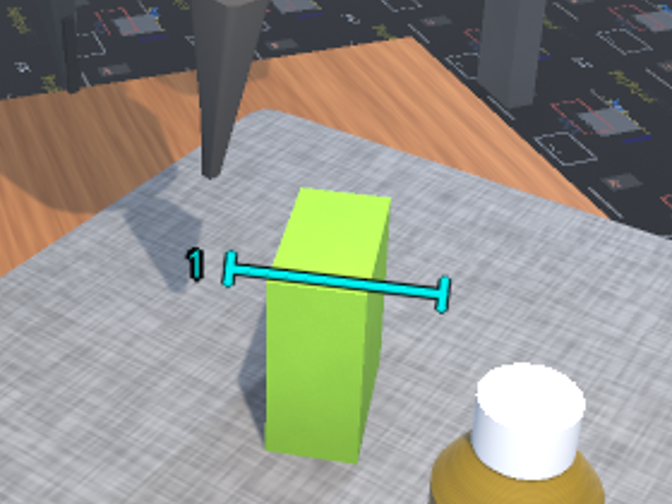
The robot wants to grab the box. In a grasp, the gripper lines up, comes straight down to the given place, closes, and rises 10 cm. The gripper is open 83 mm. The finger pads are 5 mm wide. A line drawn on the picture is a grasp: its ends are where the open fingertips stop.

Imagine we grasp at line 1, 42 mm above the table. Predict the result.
It's held firmly, and lifts cleanly.
